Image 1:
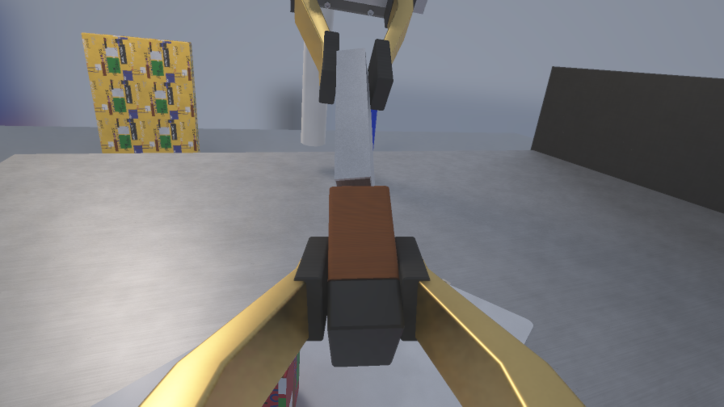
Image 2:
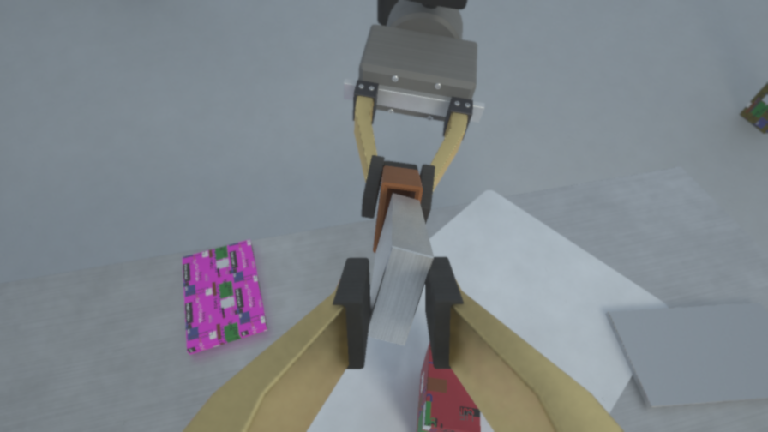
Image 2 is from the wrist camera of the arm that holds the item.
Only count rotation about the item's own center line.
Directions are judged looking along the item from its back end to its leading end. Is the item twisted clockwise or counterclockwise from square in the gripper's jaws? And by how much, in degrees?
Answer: clockwise, 17°
